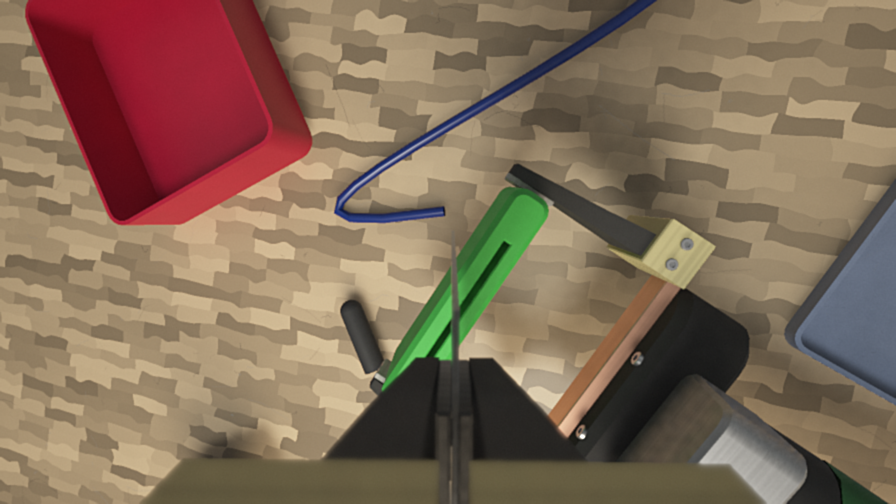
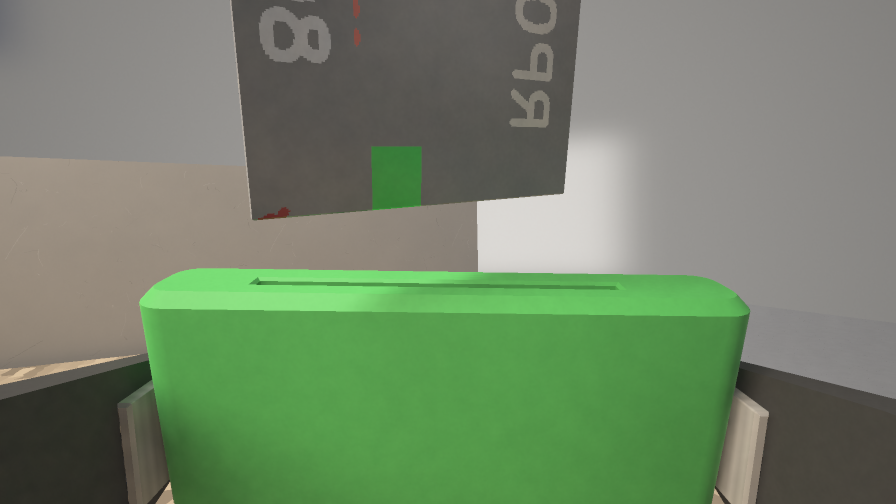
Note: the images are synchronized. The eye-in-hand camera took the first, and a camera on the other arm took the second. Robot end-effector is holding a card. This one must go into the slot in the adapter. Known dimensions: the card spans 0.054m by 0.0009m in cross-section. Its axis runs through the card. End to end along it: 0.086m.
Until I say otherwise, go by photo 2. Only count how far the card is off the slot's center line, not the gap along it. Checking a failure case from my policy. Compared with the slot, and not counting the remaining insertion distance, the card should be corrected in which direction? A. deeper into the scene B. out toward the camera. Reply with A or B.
B
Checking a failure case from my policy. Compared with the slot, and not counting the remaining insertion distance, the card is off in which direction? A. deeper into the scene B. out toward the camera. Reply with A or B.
A
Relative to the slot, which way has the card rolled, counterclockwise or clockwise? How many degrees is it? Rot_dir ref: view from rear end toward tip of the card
Counterclockwise, 33°
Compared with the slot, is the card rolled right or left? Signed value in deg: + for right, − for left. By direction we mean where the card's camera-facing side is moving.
33
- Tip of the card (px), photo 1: [452, 315]
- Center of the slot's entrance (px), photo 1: [461, 310]
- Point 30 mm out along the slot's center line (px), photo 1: [463, 340]
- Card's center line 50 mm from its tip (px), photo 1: [453, 386]
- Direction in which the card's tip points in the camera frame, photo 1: [0.00, -0.16, 0.99]
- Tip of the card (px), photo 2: [438, 204]
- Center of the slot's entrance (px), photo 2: [438, 283]
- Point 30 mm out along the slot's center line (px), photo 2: [440, 75]
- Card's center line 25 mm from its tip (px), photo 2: [440, 27]
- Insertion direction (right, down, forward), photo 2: [-0.02, 0.97, 0.26]
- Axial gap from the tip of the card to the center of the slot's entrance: 12 mm
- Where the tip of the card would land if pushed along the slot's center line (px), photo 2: [437, 276]
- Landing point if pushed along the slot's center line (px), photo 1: [452, 304]
